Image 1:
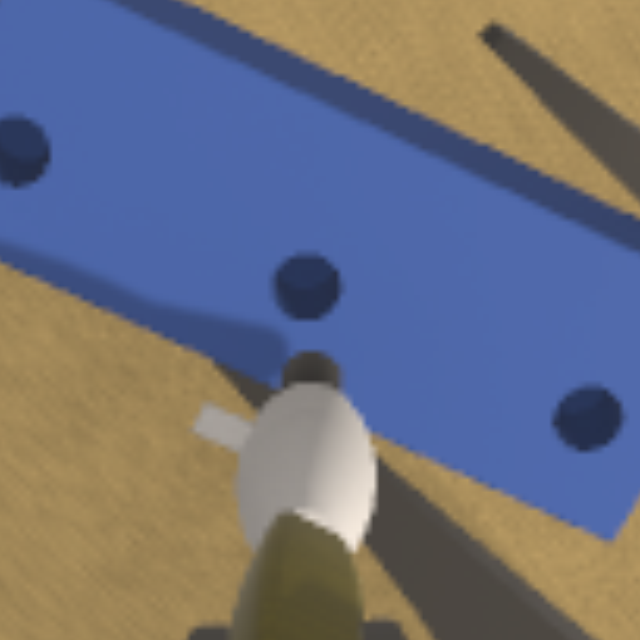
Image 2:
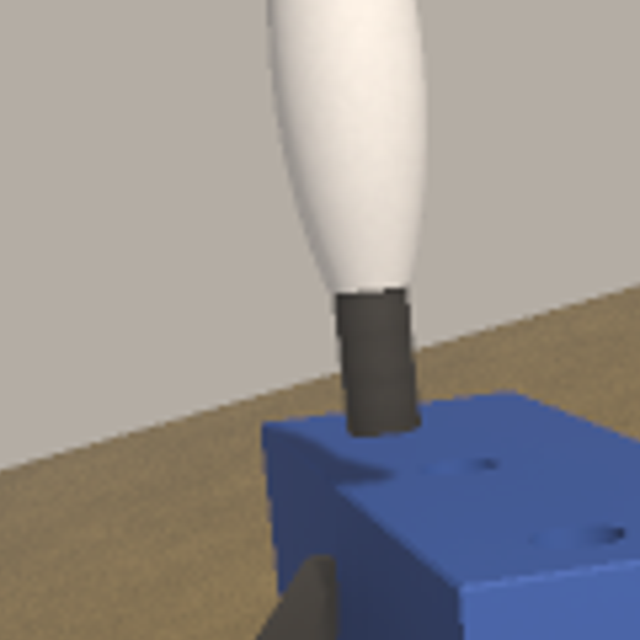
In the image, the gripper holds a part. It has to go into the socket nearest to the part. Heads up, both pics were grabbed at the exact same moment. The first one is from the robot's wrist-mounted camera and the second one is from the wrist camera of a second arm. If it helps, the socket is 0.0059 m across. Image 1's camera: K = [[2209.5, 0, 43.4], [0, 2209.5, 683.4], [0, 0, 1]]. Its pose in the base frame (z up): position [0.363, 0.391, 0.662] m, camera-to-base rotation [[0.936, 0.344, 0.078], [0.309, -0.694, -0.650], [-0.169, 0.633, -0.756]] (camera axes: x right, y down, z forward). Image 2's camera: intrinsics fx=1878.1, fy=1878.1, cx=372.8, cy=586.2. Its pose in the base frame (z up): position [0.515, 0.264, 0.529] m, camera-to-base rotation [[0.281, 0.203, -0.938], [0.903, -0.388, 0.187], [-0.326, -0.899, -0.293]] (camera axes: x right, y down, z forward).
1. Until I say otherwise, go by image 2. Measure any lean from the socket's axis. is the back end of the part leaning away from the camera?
yes
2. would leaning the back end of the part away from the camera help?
no
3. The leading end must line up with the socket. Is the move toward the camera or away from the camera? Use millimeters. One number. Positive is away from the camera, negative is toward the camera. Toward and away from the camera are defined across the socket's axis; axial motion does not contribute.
4.7
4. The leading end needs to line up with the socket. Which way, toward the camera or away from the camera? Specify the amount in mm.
away, 4.7 mm
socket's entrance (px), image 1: [306, 287]
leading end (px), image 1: [311, 379]
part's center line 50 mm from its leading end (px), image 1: [298, 612]
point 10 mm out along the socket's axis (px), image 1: [308, 322]
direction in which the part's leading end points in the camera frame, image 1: [0.13, -0.42, 0.90]
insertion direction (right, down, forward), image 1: [0.09, -0.44, 0.89]
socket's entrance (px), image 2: [458, 466]
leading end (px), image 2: [384, 431]
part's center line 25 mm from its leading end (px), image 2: [347, 63]
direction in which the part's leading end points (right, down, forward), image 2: [0.10, 0.98, 0.20]
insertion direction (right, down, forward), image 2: [0.09, 0.97, 0.24]
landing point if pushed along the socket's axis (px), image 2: [389, 485]
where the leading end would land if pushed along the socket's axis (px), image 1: [310, 364]
